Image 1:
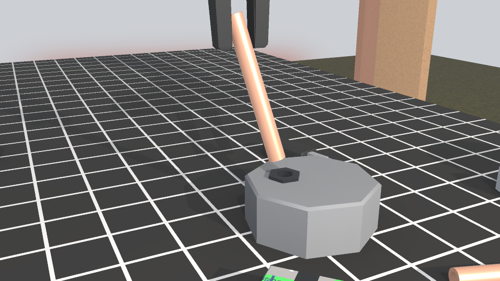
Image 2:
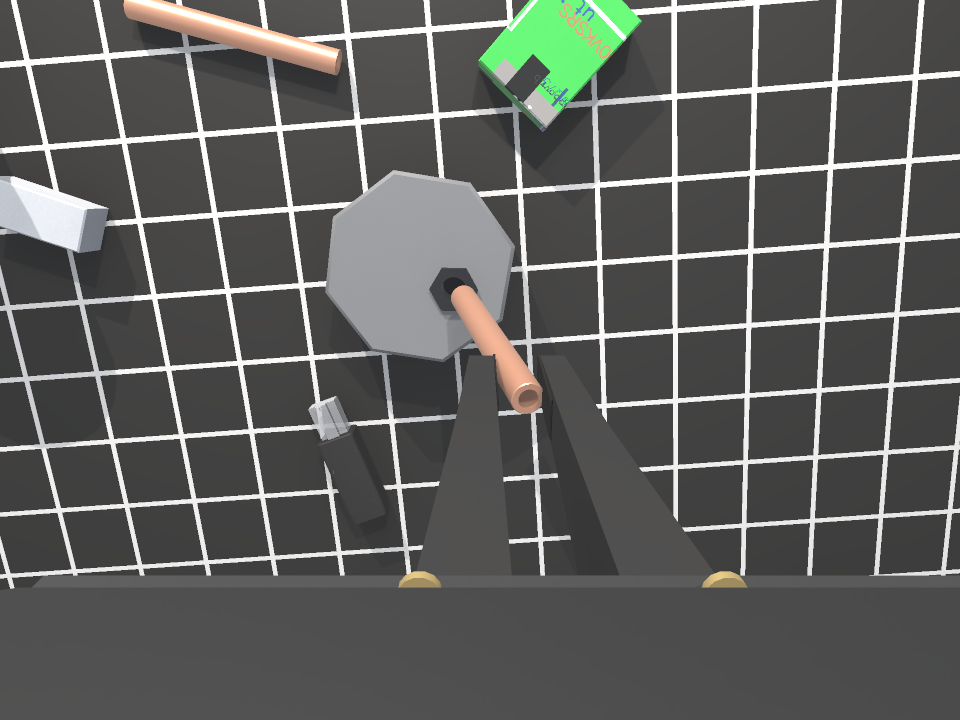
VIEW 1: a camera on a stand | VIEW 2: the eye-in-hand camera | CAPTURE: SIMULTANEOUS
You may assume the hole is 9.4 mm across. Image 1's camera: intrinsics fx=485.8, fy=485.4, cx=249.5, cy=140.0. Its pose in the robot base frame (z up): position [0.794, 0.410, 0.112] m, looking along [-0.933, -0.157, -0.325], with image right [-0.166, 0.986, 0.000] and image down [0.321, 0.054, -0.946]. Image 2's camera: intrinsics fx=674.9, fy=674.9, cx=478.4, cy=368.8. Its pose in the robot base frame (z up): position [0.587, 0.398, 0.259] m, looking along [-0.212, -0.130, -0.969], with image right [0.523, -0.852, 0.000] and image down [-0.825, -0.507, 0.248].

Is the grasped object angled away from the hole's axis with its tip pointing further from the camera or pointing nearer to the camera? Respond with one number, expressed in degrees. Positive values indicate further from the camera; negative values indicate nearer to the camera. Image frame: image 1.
-4
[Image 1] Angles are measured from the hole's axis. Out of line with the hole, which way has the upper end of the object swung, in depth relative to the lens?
Away from the lens
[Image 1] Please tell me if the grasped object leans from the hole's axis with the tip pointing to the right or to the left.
right
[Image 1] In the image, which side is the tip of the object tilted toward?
Right
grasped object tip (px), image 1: (277, 158)
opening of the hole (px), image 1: (284, 173)
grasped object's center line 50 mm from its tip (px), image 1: (249, 68)
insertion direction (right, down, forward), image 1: [0.00, 0.95, 0.33]
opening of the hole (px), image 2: (453, 289)
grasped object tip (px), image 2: (463, 297)
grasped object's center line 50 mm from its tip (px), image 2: (499, 354)
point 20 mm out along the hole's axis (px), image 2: (451, 297)
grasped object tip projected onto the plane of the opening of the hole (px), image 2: (463, 294)
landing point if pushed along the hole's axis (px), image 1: (276, 173)
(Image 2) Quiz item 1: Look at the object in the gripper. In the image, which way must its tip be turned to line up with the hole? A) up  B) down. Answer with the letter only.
B
